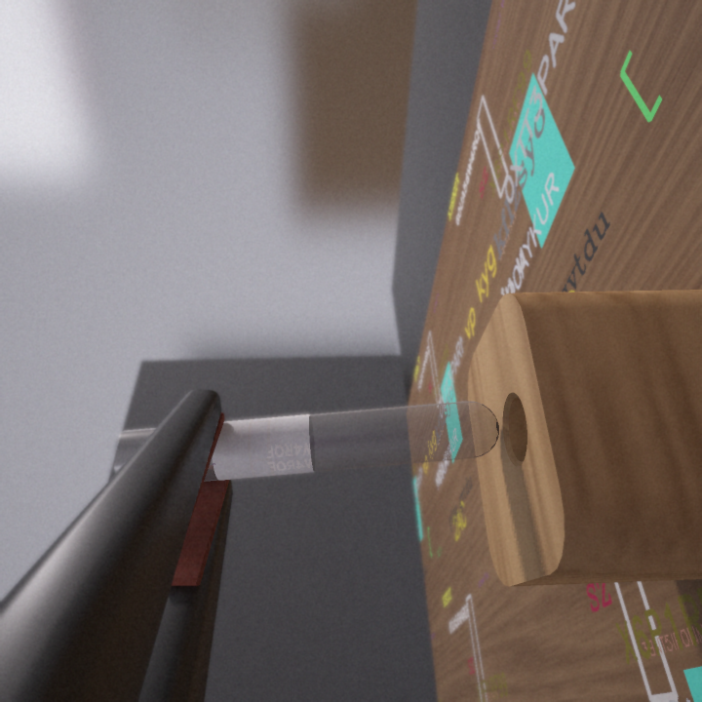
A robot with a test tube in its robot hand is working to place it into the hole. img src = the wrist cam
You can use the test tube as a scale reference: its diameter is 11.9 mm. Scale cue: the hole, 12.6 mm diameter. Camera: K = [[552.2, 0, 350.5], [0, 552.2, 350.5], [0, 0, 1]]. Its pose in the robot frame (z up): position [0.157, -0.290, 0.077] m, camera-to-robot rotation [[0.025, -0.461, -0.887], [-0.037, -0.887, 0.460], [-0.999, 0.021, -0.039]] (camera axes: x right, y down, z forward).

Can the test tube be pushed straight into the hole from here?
Not yet. Swing the test tube's rear end 3° up in the image and 2° toward the camera, pivoting on its tip. Shift the test tube 1 mm down in the image and 7 mm toward the camera. Then slide it straight in.

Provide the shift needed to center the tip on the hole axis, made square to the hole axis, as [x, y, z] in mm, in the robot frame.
[6.5, -2.8, 0.0]

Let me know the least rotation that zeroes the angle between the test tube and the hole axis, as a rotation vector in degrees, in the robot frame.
[-2, 3, 0]

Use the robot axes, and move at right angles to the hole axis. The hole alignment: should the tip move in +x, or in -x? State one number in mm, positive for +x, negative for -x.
6

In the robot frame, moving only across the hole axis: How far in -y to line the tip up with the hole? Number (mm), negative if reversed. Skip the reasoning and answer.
3
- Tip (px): (497, 427)
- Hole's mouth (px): (514, 429)
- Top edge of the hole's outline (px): (512, 397)
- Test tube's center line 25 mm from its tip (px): (378, 437)
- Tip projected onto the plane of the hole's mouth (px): (503, 426)
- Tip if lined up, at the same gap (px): (508, 429)
